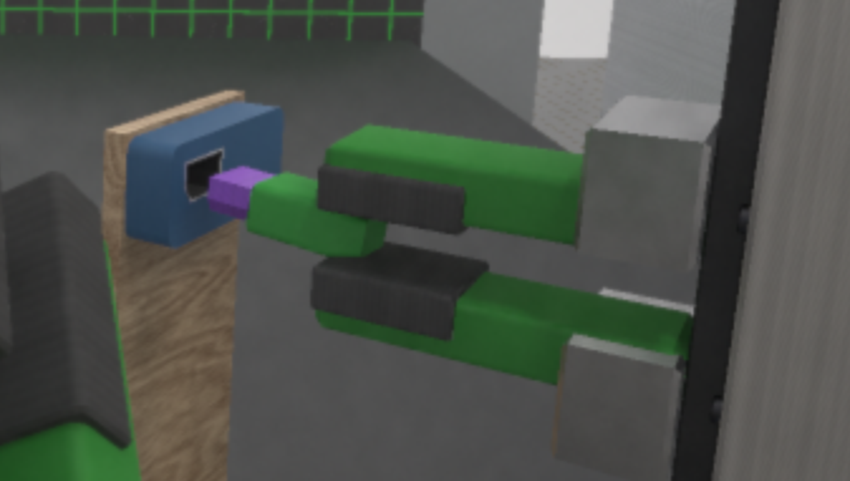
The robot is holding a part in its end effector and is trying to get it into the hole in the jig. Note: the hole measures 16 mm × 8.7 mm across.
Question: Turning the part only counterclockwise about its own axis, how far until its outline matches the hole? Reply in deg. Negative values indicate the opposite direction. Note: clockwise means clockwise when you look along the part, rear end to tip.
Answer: 3.2

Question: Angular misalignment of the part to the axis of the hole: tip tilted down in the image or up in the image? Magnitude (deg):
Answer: 4.8° up

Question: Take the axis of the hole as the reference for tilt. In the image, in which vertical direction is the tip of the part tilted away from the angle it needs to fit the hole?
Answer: Up

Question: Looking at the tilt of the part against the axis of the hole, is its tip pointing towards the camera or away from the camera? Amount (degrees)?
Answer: 1.8° towards

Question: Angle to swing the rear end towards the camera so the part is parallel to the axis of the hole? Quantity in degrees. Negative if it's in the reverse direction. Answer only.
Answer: 1.8
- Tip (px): [223, 188]
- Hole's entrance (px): [203, 175]
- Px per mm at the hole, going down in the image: 4.4
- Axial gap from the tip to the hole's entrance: 5.1 mm
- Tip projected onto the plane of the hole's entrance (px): [203, 184]
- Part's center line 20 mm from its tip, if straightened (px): [308, 205]
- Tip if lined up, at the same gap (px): [224, 179]
